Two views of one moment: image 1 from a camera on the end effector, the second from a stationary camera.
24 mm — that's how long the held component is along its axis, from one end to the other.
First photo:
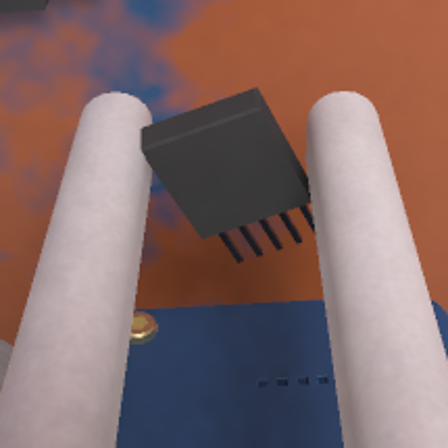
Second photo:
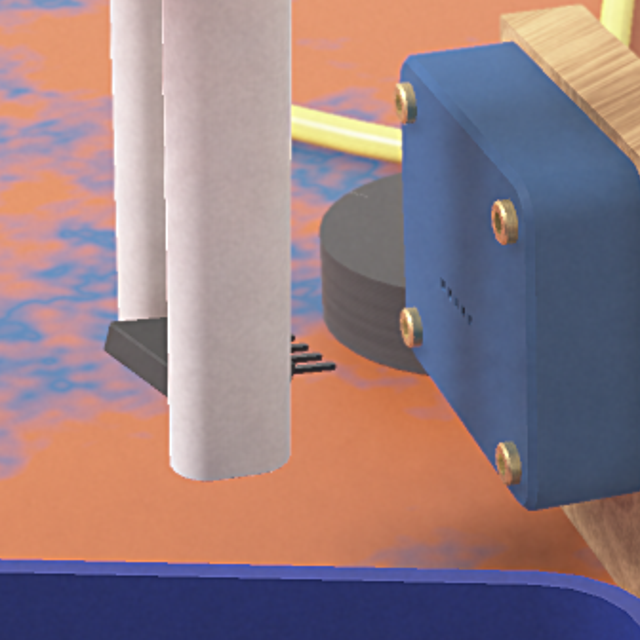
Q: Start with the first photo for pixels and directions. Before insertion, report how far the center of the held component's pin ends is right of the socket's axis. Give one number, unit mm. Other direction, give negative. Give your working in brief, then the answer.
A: Tip at (279, 247), socket at (302, 380)
Gap along the axis ≈ 19.2 mm
Pushed straight in, it lands at (277, 375)
Its miss has a component of 25.6 px left
Scale that way ≈ 7.93 px/mm
Offset = 25.6 / 7.93 = 3.2 mm
Final answer: -3.2
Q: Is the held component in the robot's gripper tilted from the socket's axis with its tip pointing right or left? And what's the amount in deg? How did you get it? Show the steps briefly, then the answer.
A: Tip at (279, 247)
20 mm back along its center line: (213, 142)
If it were straight, that would be at (282, 97)
The difference has a component of 65.5 px left
At about 9.01 px/mm, that's 65.5 / 9.01 = 7.3 mm
Its back end leans asin(7.3 / 20) = 21° that way, so its tip points right
Final answer: Right, 21 deg
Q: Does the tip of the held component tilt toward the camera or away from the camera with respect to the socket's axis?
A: Away
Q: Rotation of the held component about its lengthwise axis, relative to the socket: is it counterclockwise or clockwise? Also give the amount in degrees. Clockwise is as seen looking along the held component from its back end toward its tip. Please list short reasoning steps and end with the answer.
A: Across its tip, its midline runs from (237, 260) to (322, 233)
Matched to the socket, that would run from (238, 263) to (321, 231)
So it's rolled about 4° clockwise
Final answer: Clockwise, 4 deg
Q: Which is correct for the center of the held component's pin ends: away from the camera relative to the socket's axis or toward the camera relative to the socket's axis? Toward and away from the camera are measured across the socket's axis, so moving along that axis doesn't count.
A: Away
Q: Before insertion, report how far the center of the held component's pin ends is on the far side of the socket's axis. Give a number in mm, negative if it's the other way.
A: +0.7
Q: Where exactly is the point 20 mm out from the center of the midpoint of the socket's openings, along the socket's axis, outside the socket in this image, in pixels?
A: (306, 245)
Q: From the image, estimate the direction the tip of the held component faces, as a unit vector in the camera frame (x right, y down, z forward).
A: [0.36, 0.73, 0.58]
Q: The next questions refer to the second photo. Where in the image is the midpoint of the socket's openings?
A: (456, 302)
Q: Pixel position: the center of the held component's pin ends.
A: (306, 347)
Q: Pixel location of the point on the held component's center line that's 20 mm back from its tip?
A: (170, 359)
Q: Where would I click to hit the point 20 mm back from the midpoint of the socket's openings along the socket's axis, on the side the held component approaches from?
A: (292, 328)
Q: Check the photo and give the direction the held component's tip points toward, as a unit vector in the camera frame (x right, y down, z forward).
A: [0.70, -0.03, 0.71]
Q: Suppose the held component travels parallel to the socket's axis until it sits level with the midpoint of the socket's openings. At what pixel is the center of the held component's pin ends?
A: (464, 321)
